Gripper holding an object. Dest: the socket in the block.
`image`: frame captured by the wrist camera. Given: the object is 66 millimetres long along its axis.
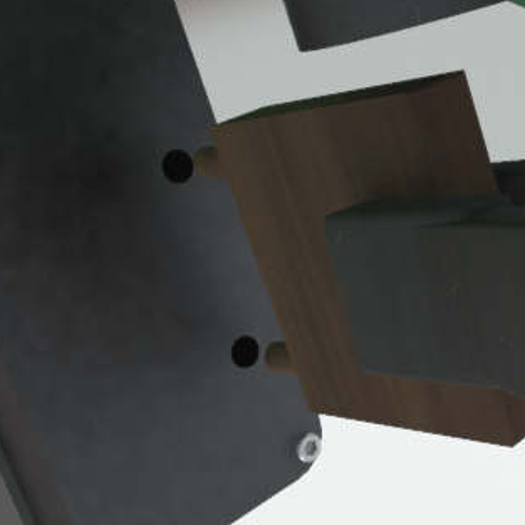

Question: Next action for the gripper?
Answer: It's lined up and straight, so push it straight in.

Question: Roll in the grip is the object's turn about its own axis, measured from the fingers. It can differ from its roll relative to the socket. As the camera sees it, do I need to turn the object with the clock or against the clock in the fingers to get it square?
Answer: with

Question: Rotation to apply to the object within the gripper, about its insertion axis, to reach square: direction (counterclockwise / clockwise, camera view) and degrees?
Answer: clockwise, 5°

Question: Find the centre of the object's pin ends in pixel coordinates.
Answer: x=241, y=262

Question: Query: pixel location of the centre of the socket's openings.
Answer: x=212, y=261

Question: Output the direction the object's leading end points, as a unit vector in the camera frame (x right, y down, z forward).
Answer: [-0.70, 0.00, 0.72]

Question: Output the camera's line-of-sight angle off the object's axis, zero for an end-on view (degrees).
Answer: 32

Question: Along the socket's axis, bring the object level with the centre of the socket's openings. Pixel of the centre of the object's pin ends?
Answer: x=211, y=261
